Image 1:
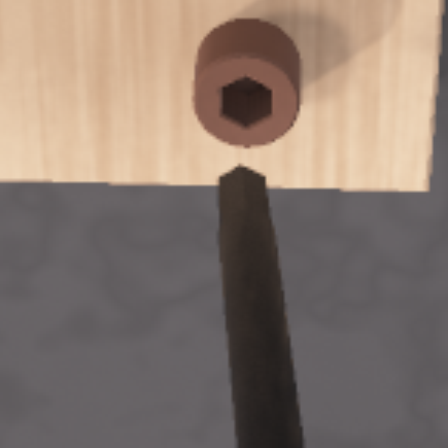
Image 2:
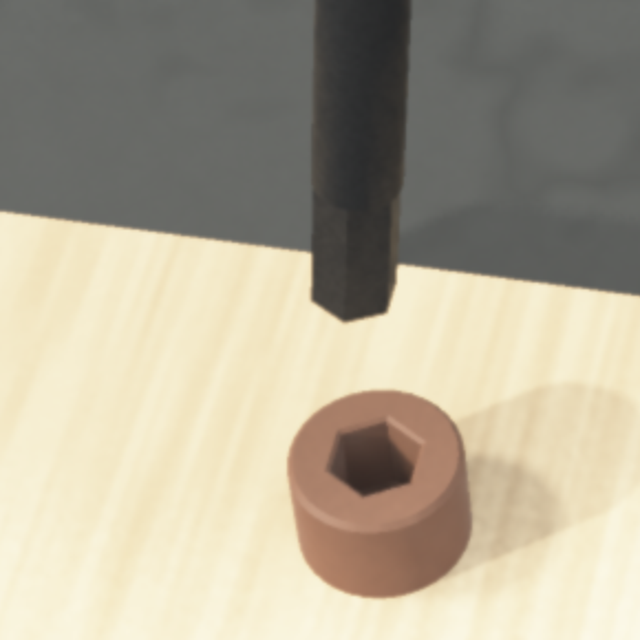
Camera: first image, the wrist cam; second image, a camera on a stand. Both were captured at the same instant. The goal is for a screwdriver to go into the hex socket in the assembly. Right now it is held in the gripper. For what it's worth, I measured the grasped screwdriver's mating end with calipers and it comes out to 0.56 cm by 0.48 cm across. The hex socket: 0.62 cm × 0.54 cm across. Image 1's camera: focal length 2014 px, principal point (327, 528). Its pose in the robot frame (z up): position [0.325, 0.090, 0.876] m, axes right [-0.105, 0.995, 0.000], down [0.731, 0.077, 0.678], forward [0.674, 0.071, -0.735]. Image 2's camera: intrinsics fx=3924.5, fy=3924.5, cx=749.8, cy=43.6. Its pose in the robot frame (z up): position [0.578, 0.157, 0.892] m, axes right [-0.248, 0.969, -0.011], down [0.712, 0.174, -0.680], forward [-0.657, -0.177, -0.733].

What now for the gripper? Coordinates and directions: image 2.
Swing the screwdriver's rear end 6.6° left and 4.3° to the near side, pivoting on its leading end. Then slide it straight in.

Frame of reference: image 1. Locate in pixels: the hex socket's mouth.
(246, 102)

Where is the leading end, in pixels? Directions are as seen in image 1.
(241, 188)

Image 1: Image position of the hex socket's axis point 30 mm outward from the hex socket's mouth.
(236, 266)

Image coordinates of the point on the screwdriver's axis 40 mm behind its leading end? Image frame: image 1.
(265, 404)

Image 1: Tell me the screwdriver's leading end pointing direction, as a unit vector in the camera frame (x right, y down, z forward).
[-0.09, -0.59, 0.80]

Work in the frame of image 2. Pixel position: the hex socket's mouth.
(375, 456)

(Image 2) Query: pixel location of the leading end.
(353, 295)

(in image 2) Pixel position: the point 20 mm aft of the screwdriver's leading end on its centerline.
(361, 55)

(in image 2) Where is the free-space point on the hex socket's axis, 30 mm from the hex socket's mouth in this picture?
(334, 149)

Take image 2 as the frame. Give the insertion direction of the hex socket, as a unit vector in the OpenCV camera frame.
[0.01, 0.68, 0.73]

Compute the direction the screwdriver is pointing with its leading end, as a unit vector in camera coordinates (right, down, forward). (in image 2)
[-0.09, 0.74, 0.66]

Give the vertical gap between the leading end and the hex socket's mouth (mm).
16.4 mm

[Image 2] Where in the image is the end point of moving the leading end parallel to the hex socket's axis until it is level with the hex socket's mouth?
(375, 456)

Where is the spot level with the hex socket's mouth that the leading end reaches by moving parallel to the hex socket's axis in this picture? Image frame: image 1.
(246, 102)
